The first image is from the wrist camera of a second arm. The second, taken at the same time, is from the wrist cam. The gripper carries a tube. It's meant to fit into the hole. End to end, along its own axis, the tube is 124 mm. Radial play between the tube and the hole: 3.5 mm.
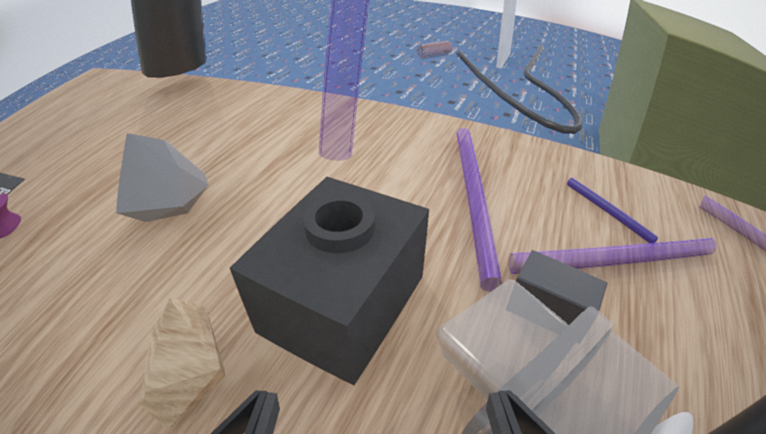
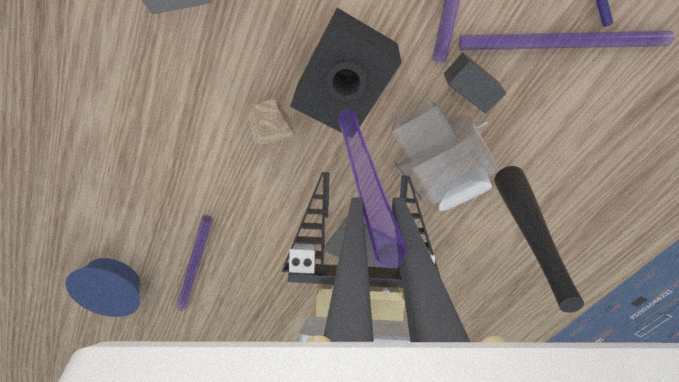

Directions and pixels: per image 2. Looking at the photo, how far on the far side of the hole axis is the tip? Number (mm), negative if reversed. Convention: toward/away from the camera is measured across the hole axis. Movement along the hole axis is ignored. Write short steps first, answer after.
Image 2: tip at [347, 118], hole at [346, 82]
Image 1: tip at [335, 153], hole at [338, 215]
Let g be the gap along the axis, d the offset away from image 2's camera, and s the offset to the right in image 2
s ≈ 1.9 mm
In image 2 it looks 18.2 mm out along the axis: 0.37 g + 0.93 d - 0.01 s = 18.2
In image 1 it looks 16.6 mm out along the axis: 0.77 g - 0.63 d - 0.12 s = 16.6
Solving: g = 28.6 mm, d = 8.2 mm
=> 8.2

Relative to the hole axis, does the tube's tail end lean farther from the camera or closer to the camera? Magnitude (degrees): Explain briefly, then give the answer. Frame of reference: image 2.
Tip at [347, 118]
50 mm back along its center line: [358, 153]
If it were straight, that would be at [343, 169]
The difference has a component of 15.6 px closer to the camera
At about 1.97 px/mm, that's 15.6 / 1.97 = 7.9 mm
Its tail end leans asin(7.9 / 50) = 9° that way, so its tip points farther from the camera
=> closer, 9 deg

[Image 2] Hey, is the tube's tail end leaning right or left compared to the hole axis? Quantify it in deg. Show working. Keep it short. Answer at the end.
Tip at [347, 118]
50 mm back along its center line: [358, 153]
If it were straight, that would be at [343, 169]
The difference has a component of 13.5 px right
At about 2.32 px/mm, that's 13.5 / 2.32 = 5.8 mm
Its tail end leans asin(5.8 / 50) = 7° that way, so its tip points left
=> right, 7 deg
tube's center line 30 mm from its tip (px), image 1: [345, 42]
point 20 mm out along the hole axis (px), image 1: [334, 163]
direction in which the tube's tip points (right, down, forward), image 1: [-0.13, 0.85, 0.51]
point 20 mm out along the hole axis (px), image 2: [345, 96]
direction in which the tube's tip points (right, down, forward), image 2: [-0.08, -0.45, 0.89]
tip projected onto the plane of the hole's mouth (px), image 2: [348, 96]
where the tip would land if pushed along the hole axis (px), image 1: [341, 232]
